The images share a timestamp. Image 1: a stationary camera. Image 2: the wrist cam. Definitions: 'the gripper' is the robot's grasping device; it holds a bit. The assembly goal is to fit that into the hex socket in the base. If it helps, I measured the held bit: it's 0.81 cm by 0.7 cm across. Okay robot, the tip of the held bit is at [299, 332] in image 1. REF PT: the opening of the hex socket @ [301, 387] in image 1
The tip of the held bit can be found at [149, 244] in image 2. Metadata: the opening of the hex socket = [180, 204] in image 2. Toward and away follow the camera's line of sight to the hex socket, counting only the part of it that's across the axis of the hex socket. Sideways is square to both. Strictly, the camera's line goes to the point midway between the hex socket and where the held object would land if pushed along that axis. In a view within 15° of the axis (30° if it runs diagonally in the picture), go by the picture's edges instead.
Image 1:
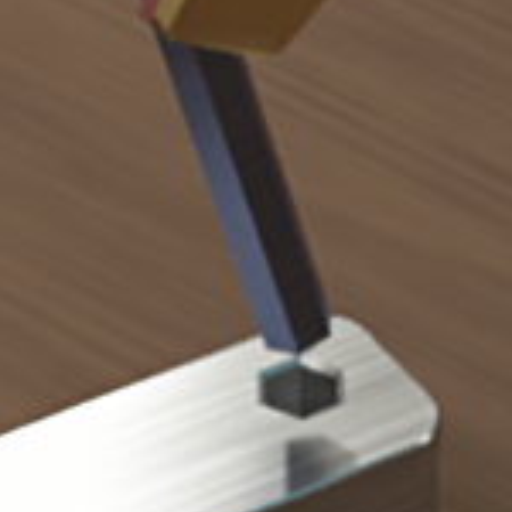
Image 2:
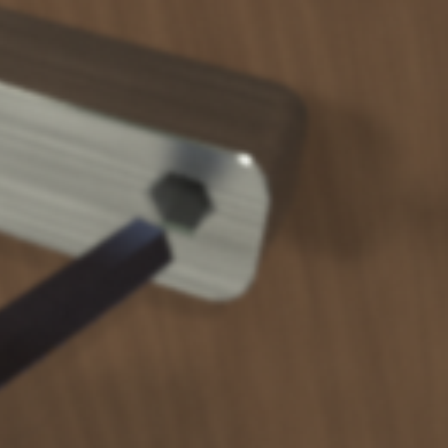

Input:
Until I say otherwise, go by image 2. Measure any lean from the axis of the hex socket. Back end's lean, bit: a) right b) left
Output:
b
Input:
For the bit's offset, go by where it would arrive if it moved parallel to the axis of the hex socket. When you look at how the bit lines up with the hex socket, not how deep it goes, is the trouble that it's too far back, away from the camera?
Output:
Yes
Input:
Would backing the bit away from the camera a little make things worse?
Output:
Yes
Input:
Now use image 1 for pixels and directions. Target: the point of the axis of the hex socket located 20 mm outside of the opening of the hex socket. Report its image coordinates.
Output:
[300, 236]
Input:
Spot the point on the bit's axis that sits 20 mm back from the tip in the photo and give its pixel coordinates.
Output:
[250, 191]
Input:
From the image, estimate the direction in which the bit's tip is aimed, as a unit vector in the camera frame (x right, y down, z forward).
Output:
[0.27, 0.80, 0.53]
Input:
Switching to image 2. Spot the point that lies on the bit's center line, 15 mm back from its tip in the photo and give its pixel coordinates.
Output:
[75, 297]
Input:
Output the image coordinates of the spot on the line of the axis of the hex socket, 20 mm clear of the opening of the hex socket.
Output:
[120, 295]
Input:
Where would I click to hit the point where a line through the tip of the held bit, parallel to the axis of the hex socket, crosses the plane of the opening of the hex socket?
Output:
[173, 208]
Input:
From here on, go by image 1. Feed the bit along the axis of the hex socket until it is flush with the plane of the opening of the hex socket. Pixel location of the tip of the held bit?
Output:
[299, 395]
